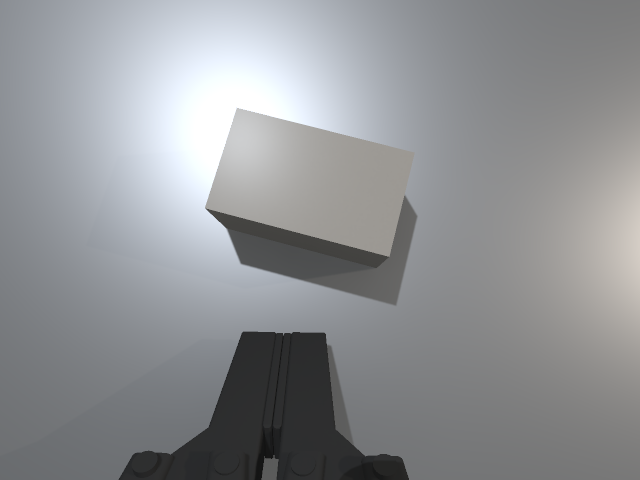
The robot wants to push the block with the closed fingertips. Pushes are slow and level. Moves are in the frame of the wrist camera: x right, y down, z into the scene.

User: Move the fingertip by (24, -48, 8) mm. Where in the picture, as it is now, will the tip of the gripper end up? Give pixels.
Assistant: (367, 175)

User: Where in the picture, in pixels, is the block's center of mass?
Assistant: (311, 193)

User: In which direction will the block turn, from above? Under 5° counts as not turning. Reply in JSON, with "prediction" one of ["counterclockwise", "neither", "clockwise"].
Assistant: {"prediction": "counterclockwise"}
